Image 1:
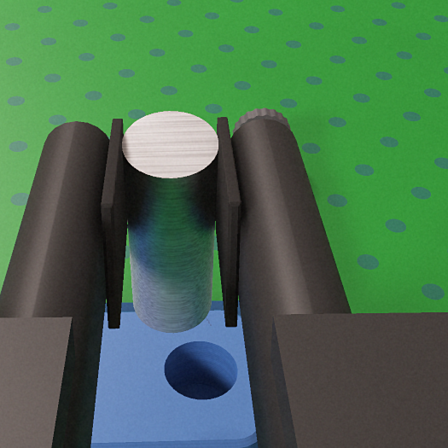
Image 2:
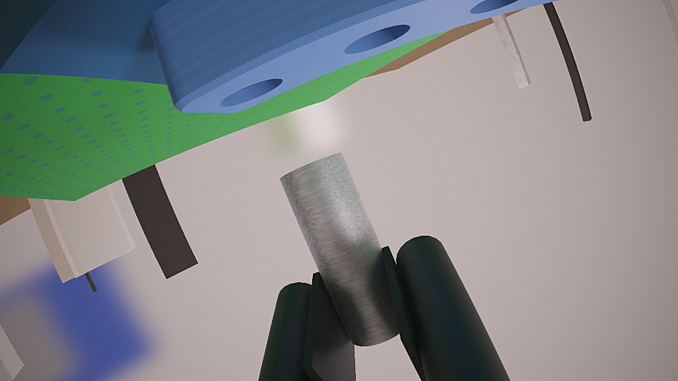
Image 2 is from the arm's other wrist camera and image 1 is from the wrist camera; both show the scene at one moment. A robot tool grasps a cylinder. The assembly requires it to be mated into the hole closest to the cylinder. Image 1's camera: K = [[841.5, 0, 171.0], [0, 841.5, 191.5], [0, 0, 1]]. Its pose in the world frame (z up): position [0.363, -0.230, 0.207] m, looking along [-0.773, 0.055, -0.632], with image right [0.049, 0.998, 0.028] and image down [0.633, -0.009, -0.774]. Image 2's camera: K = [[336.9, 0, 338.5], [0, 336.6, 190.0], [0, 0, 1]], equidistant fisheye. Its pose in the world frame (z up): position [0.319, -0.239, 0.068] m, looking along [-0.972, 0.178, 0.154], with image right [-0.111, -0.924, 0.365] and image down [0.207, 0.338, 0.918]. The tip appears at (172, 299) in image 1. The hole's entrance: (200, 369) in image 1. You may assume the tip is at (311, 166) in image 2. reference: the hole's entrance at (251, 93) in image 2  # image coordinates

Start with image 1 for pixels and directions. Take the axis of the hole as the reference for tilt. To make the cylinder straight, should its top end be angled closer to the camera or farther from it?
It should be angled farther from the camera.
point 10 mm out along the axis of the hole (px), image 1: (203, 341)
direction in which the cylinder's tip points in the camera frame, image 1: [0.01, 0.68, 0.73]
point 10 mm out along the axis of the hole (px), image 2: (265, 128)
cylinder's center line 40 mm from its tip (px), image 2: (370, 305)
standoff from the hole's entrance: 23.5 mm
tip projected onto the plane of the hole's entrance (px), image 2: (277, 81)
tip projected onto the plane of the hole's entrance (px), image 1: (169, 368)
